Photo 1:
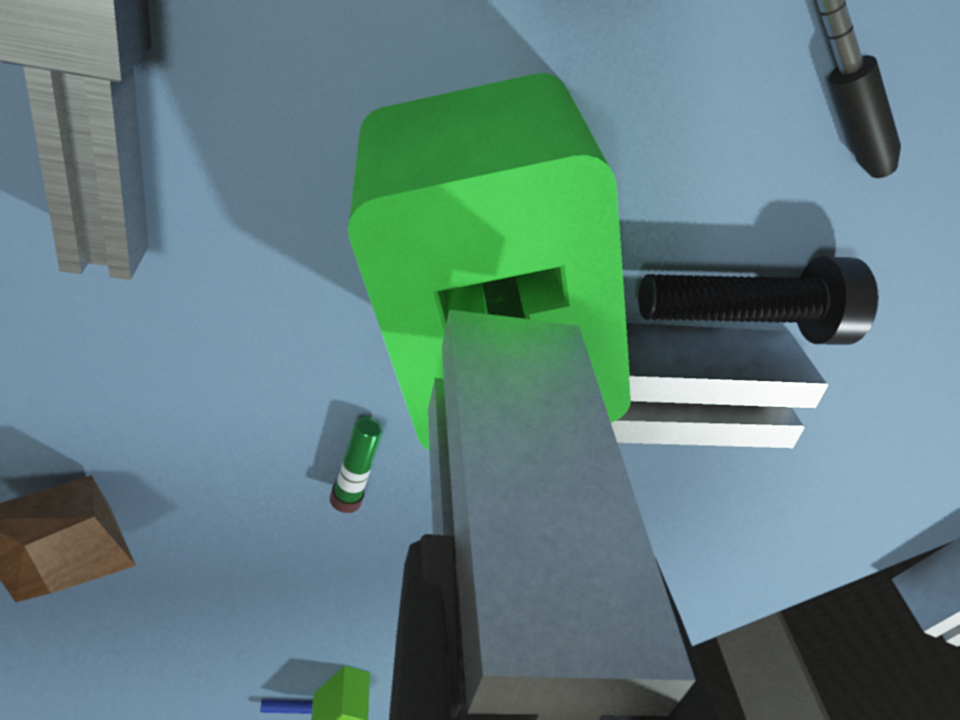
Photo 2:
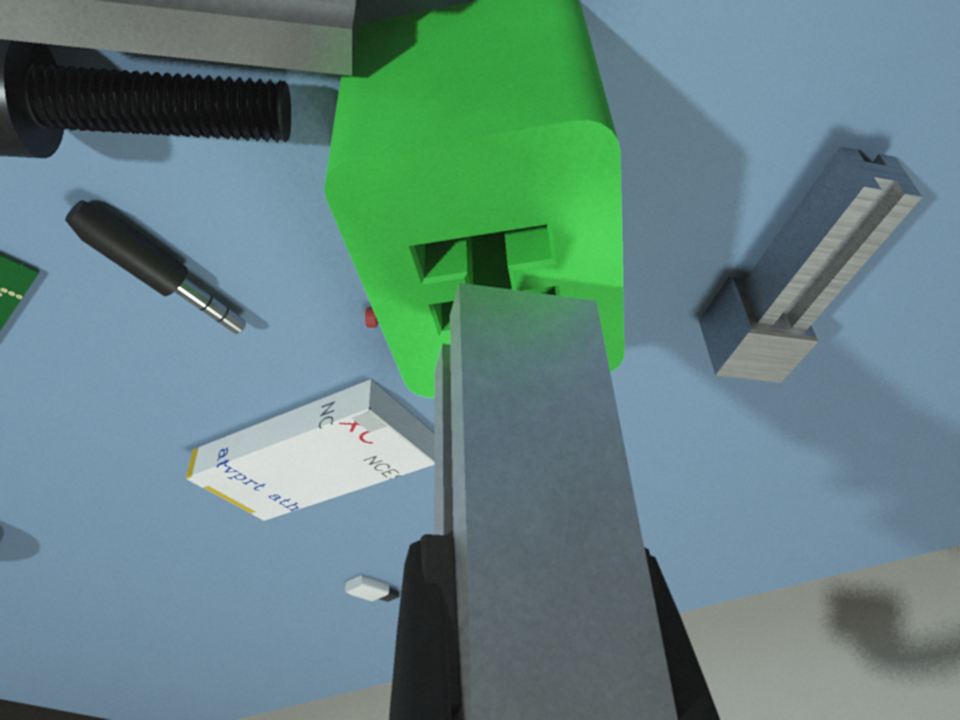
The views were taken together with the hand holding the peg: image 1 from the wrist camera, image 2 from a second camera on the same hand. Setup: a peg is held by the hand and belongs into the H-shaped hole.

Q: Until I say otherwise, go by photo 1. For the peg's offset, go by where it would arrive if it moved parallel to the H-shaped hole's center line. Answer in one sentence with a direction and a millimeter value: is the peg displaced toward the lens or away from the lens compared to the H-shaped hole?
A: It is displaced 1.4 mm toward the lens.
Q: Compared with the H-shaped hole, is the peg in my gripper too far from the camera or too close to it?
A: It's too close to the camera.
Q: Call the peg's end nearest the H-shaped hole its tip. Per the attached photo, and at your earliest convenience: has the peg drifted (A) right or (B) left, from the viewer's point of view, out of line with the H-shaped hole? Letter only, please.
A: B
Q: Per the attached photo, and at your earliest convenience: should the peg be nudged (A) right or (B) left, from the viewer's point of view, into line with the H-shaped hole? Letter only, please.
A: A
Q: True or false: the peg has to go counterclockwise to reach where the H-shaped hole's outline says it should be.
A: True.
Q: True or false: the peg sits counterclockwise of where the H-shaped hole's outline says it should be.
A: False.
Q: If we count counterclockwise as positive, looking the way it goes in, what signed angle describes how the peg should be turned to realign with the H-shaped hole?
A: 22°
